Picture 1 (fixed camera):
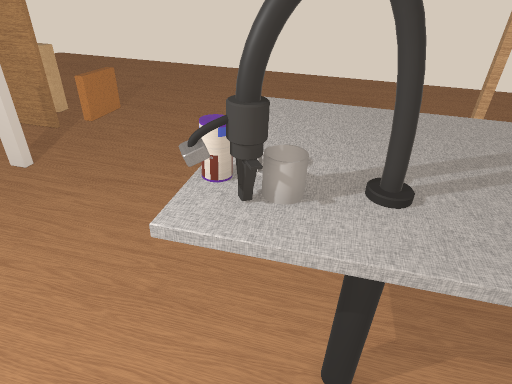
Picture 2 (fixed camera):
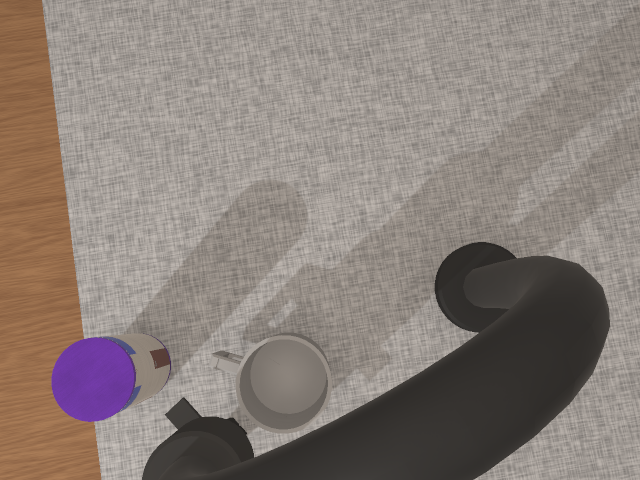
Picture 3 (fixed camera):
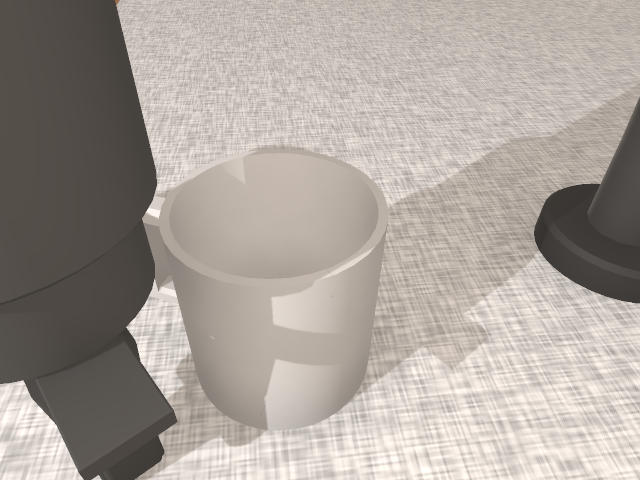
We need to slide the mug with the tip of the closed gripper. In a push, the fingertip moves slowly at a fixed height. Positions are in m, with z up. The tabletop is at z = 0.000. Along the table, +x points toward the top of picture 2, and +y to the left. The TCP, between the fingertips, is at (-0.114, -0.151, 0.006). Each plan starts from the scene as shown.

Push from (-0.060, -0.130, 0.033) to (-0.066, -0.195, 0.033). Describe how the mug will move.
It slides, and turns counterclockwise by about 15° (seen from above).

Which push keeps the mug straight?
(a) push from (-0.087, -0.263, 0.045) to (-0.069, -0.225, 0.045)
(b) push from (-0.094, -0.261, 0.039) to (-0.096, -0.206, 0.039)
(a)

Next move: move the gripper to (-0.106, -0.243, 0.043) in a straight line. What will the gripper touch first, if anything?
The mug

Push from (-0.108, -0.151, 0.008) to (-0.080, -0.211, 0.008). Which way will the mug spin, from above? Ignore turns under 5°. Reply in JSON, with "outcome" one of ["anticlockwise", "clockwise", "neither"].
{"outcome": "anticlockwise"}

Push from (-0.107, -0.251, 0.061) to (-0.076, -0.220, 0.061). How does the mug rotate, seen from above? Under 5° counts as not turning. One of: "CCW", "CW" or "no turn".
no turn

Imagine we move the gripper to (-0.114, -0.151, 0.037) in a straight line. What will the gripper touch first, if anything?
Nothing
